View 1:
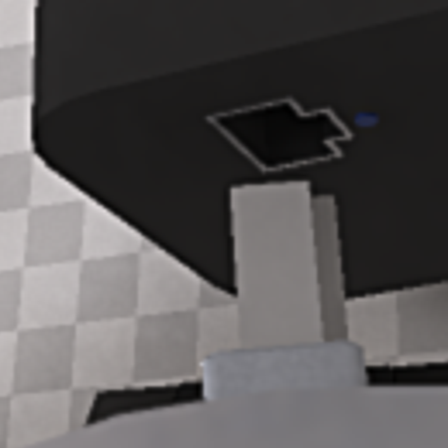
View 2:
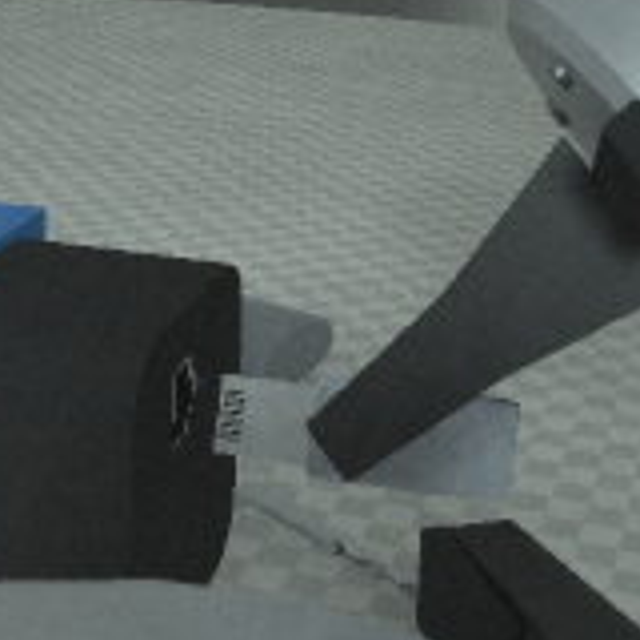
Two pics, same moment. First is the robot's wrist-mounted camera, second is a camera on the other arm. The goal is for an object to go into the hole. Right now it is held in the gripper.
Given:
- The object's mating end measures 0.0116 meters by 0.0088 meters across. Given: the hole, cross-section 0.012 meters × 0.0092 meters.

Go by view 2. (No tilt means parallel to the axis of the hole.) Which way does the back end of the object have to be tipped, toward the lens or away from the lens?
Toward the lens
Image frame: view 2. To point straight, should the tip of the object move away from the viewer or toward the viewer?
away
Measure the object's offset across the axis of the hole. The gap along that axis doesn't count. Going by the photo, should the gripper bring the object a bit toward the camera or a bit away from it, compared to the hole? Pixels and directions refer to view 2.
A bit away from the camera, 0.8 mm.
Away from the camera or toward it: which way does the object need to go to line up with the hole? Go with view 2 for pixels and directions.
away
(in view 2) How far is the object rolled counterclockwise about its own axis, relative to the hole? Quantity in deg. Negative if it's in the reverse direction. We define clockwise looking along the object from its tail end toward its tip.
-21
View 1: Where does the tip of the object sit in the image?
(271, 210)
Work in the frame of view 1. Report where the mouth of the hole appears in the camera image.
(276, 136)
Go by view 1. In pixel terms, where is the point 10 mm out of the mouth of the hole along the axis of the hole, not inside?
(281, 239)
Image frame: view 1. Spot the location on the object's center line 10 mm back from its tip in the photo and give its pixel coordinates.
(279, 316)
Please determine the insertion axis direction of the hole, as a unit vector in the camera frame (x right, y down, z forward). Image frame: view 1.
[-0.05, -0.90, 0.44]
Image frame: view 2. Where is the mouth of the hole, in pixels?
(180, 403)
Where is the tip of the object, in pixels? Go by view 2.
(222, 412)
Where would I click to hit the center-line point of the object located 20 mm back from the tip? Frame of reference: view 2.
(350, 429)
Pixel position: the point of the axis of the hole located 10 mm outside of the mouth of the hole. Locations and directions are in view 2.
(241, 413)
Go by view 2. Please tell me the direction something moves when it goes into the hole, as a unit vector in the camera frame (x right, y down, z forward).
[-0.91, -0.14, 0.38]
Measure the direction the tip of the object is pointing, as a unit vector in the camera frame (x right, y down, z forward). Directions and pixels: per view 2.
[-0.93, -0.12, 0.35]
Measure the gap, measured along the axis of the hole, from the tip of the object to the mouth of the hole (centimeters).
0.71
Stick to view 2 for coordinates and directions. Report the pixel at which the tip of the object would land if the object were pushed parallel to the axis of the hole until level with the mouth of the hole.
(178, 405)
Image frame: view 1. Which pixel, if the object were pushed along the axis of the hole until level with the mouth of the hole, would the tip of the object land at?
(268, 138)
